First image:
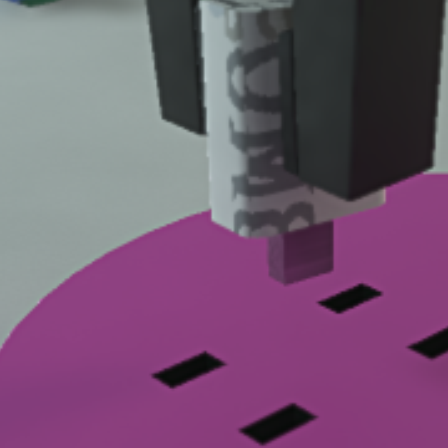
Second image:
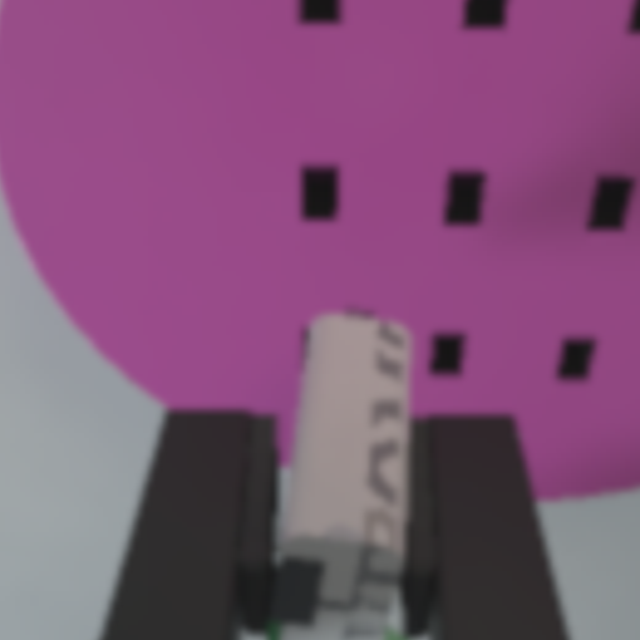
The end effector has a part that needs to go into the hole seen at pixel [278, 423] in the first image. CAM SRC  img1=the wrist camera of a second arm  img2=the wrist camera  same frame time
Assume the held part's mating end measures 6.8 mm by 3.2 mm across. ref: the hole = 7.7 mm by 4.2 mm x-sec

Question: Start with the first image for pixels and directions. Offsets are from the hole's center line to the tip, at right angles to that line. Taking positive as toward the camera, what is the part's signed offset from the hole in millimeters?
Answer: -17 mm
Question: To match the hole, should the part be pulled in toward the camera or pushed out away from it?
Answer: Pulled in
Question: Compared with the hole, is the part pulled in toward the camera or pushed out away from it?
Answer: Pushed out
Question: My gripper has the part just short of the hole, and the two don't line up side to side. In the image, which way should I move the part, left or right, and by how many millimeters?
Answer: Left, 3 mm
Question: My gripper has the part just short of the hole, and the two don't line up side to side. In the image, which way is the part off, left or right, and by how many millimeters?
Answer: Right, 3 mm
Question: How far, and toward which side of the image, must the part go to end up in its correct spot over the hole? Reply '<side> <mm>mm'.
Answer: left 3mm
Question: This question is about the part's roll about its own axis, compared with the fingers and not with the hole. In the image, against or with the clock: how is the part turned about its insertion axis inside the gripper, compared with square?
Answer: with the clock
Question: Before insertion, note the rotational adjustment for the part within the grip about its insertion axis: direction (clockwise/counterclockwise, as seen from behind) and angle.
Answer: Counterclockwise, 6.2°
